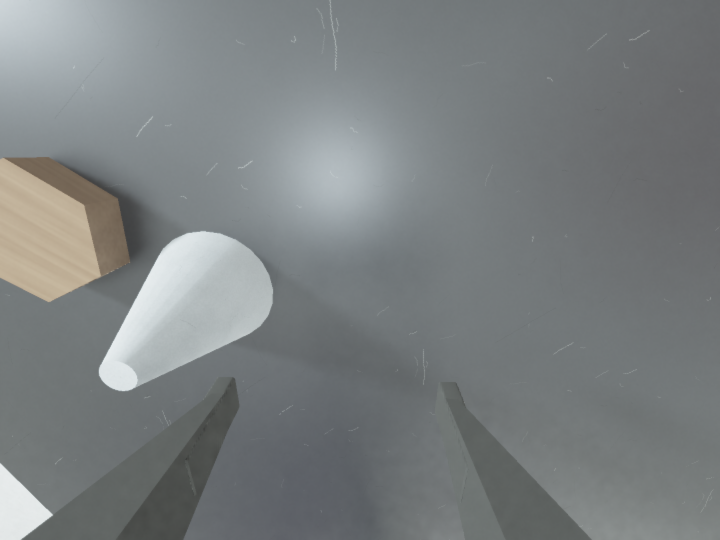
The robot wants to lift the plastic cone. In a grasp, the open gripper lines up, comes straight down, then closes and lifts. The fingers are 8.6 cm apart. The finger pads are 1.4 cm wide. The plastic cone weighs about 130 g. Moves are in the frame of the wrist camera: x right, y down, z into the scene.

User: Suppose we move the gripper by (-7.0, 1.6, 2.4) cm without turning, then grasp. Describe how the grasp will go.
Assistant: The fingers miss it, and close on air.

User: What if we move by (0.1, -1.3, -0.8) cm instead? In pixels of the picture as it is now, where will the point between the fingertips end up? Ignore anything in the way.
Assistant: (336, 371)

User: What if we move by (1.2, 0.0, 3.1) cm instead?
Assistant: (363, 370)

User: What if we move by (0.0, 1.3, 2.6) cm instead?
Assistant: (340, 398)

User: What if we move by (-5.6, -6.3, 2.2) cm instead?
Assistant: (230, 252)

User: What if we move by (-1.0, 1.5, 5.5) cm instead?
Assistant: (327, 382)

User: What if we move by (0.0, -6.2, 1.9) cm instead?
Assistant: (339, 253)

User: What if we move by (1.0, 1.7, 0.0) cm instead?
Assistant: (359, 434)
